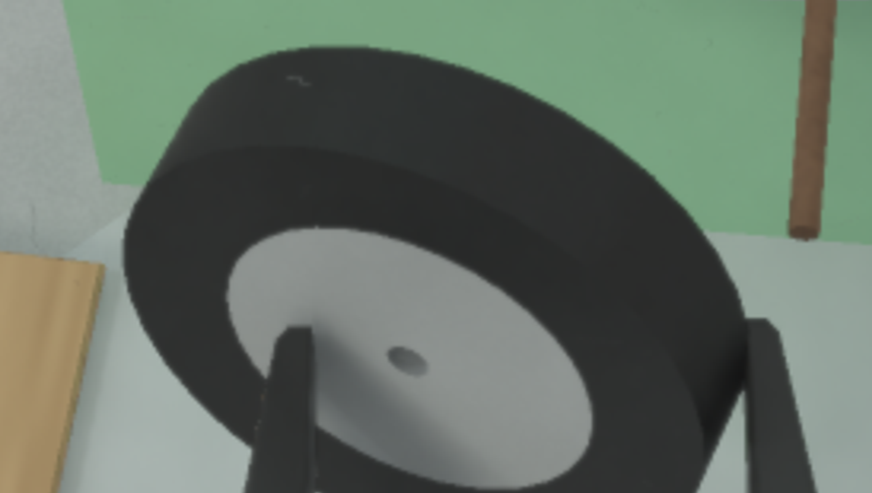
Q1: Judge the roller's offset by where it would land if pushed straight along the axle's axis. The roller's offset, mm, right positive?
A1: -30.9 mm
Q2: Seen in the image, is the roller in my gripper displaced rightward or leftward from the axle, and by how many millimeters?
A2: Leftward, 30.9 mm
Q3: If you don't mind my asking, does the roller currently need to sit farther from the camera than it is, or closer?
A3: farther
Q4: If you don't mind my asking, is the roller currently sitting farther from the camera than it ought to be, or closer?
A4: closer
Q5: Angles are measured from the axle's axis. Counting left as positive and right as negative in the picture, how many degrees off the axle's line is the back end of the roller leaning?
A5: 16°
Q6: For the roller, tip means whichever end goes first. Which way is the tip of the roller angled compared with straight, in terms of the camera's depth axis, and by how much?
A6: Away from the camera, 10°
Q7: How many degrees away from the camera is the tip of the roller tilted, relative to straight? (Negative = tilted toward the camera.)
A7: 10°
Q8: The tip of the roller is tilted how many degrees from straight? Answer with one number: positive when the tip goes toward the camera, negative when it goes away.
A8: -10°
